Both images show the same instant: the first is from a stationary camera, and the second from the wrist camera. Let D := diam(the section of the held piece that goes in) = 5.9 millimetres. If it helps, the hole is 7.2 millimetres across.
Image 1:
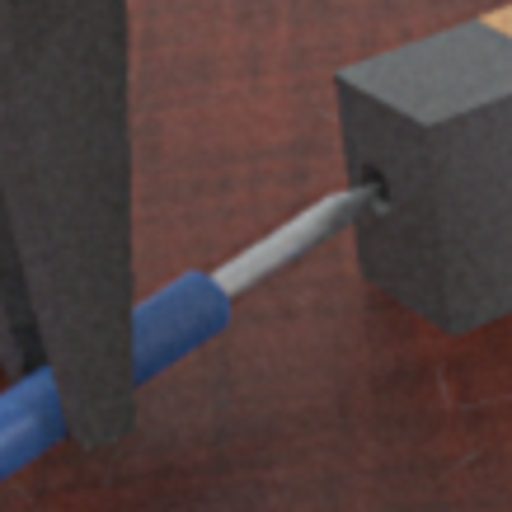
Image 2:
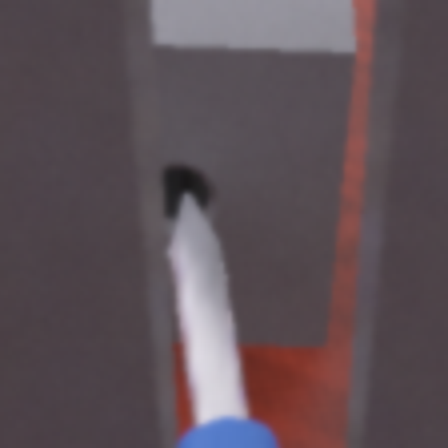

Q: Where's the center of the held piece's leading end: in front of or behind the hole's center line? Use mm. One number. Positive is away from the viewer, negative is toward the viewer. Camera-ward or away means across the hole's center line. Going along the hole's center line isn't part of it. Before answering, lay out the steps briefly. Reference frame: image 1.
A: Image 1: tip at [377, 185], hole at [375, 187]
Image 2: tip at [187, 196], hole at [179, 200]
Let g be the gap along the axis, d the offset away from image 1's camera, and s the offset downward in image 1
s ≈ -0.2 mm
In image 1 it looks -0.3 mm out along the axis: 0.9 g + 0.44 d = -0.3
In image 2 it looks 0.9 mm across the axis (right is positive): -0.83 d + 0.56 s = 0.9
Solving: g = 0.3 mm, d = -1.2 mm
Answer: -1.2
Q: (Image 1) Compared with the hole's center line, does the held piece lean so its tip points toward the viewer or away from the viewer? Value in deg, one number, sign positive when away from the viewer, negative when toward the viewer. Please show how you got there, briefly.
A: If it were straight, the held piece would be seen about 64° from end-on
It's seen about 62° from end-on
Its back end leans 64 - 62 = 2° toward the viewer, so its tip points away from the viewer
Answer: +2
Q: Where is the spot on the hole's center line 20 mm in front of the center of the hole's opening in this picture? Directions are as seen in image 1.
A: [277, 226]
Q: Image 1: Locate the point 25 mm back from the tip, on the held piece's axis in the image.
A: [268, 259]
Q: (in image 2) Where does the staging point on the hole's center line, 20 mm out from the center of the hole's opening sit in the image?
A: [172, 307]
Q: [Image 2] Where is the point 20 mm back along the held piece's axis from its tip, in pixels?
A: [206, 321]
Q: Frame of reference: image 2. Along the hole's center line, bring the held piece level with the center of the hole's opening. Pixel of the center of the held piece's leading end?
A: [187, 195]
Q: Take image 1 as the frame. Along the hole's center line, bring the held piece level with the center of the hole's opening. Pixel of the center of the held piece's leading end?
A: [378, 185]
